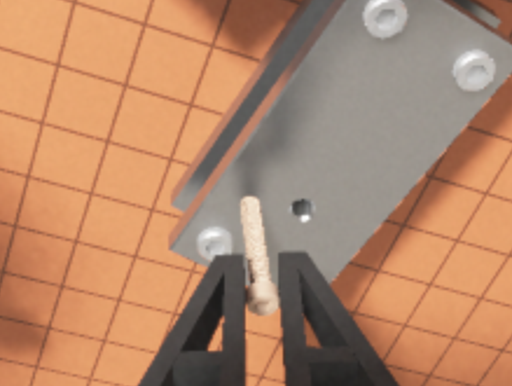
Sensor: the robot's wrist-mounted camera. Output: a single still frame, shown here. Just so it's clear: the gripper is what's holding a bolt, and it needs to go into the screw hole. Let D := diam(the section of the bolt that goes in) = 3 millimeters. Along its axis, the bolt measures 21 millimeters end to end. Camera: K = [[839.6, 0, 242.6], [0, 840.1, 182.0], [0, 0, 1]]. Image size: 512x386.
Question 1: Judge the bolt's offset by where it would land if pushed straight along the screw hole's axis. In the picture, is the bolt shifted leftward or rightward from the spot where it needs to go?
It's shifted leftward.
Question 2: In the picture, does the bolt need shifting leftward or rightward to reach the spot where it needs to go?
It needs shifting rightward.
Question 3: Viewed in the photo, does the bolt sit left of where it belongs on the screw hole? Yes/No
Yes
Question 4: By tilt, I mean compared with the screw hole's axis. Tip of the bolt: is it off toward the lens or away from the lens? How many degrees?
Toward the lens, 8°
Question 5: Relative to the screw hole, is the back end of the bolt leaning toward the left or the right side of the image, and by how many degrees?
Toward the right side, 2 degrees
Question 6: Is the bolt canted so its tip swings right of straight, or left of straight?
Left
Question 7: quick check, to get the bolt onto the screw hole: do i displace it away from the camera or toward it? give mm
away from the camera, 3 mm
